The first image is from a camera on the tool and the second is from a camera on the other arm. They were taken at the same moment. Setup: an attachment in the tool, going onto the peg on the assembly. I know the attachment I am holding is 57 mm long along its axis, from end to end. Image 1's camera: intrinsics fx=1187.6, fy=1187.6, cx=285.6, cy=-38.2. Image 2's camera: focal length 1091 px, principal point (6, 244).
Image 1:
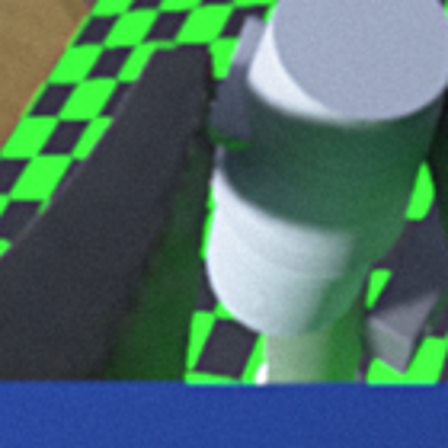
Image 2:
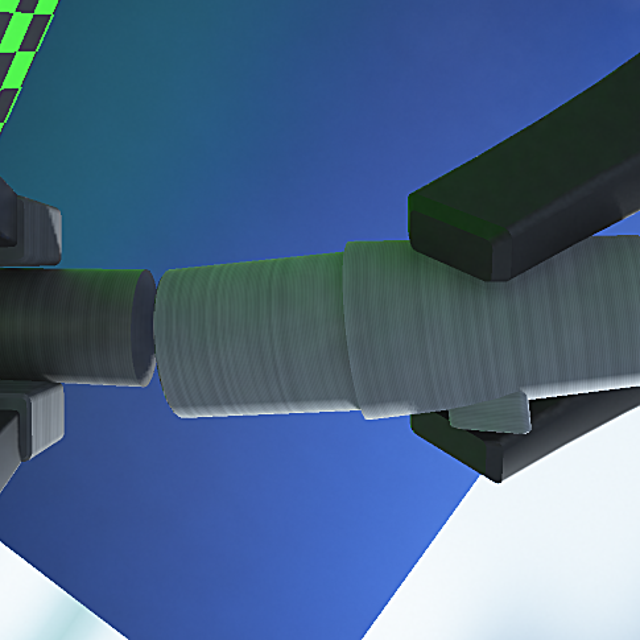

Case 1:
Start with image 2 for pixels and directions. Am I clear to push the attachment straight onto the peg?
Not yet. Swing the attachment's tail end 6° toward the bottom of the picture and 4° to the far side, pivoting on its leading end. Shift the attachment 2 mm toward the top of the picture and 5 mm to the near side. Then push it straight on.
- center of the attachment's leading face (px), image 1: (285, 259)
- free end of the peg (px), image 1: (317, 247)
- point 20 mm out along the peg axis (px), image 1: (321, 186)
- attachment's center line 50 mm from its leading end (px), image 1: (350, 73)
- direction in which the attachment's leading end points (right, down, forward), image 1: [-0.13, 0.57, 0.81]
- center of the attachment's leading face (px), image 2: (175, 343)
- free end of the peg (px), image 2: (145, 327)
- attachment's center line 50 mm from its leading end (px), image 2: (578, 313)
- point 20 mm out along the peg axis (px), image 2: (296, 332)
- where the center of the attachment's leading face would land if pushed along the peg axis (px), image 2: (154, 342)
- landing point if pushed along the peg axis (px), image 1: (285, 268)
